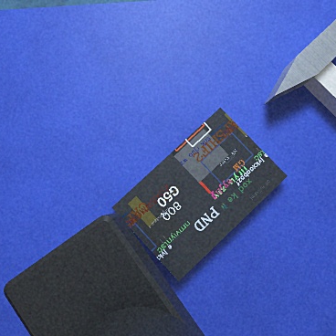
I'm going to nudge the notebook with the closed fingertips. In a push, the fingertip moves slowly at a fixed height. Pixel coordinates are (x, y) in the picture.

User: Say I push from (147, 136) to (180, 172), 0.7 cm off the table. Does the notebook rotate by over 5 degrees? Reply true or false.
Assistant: false
